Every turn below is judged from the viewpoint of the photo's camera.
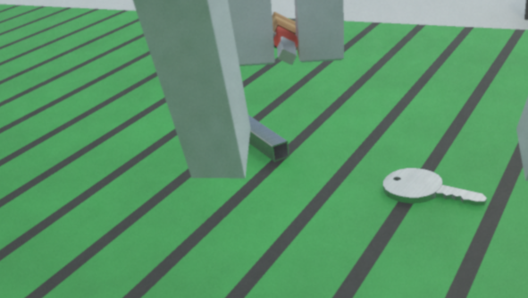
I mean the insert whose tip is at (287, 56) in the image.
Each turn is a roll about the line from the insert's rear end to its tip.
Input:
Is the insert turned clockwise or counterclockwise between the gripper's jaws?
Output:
Clockwise
